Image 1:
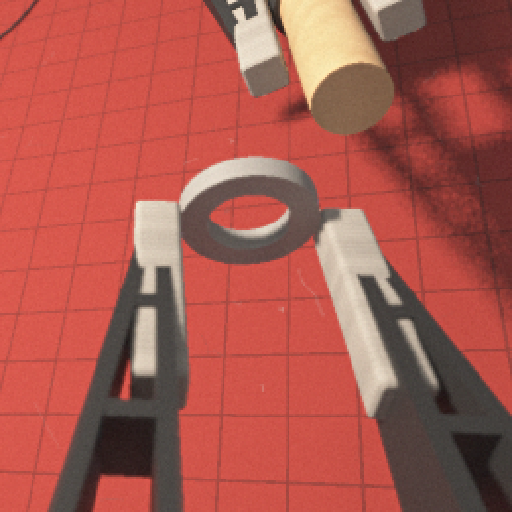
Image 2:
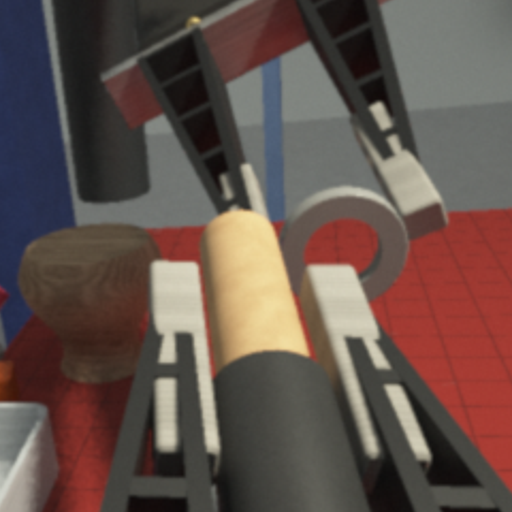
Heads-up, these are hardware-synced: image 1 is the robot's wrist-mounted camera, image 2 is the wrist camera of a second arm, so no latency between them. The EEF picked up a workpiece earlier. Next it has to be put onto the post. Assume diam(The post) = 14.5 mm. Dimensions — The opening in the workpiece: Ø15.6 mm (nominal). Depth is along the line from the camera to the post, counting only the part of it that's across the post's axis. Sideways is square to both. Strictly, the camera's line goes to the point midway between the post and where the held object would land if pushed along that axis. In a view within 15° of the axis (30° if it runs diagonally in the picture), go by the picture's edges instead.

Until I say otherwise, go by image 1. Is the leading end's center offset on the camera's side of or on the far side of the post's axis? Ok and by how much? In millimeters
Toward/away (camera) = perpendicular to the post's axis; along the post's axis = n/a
Far side, 9 mm
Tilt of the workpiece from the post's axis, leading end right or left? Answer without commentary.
Right
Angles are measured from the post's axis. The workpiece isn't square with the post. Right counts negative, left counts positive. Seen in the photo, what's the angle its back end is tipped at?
4.2°
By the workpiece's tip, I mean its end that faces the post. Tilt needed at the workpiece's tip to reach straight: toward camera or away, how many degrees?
Away, 10.5°
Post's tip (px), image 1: [351, 100]
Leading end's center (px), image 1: [247, 204]
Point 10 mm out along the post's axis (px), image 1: [364, 129]
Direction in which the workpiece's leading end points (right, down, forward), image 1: [0.05, -0.82, 0.58]
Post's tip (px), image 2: [237, 243]
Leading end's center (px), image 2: [342, 254]
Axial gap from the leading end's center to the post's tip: 9 mm
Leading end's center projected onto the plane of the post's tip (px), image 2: [352, 278]
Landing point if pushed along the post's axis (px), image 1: [242, 177]
